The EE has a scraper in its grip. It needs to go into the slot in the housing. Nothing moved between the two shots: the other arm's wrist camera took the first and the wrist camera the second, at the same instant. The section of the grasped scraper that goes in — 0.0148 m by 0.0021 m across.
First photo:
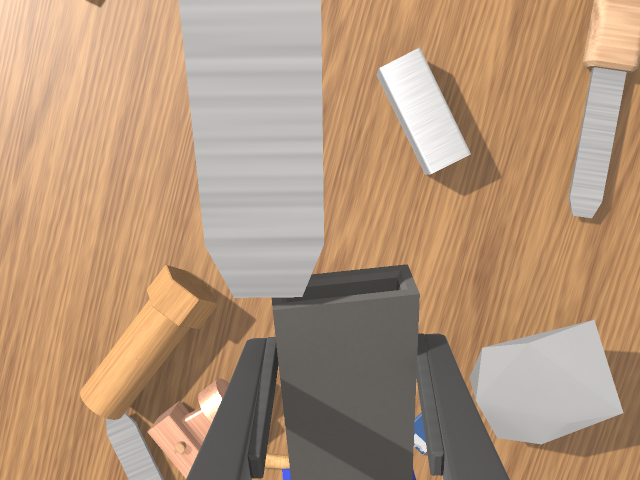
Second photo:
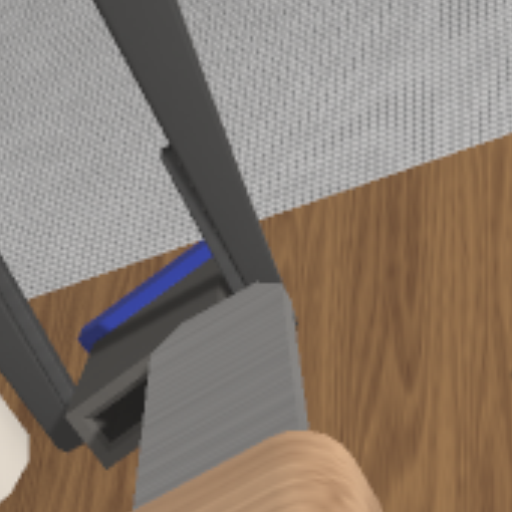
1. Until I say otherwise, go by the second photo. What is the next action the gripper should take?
Swing the scraper's back end 5° up in the image, pivoting on its tip. Roll it 7° counterclockwise, as seen from its back end. Move the scraper 6 mm left and 9 mm down in the image. Then push it straight in.
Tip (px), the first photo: (268, 295)
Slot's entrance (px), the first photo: (343, 286)
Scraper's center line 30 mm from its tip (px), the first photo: (254, 62)
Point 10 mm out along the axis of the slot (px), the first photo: (340, 224)
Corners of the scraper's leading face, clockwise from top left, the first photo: (235, 293), (302, 292), (302, 297), (234, 297)
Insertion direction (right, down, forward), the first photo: [0.04, 0.85, 0.53]
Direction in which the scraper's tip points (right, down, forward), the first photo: [0.01, 0.89, 0.46]
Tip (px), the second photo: (220, 307)
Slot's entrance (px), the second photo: (161, 388)
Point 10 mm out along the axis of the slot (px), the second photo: (157, 409)
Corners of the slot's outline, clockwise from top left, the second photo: (91, 420), (213, 331), (231, 356), (110, 444)
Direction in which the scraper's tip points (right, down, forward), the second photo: [0.01, -0.39, 0.92]
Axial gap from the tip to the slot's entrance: 2 mm
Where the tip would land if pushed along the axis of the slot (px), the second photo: (220, 303)
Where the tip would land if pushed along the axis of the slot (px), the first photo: (270, 309)
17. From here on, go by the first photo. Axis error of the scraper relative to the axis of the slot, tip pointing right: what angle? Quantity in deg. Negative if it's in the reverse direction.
-2
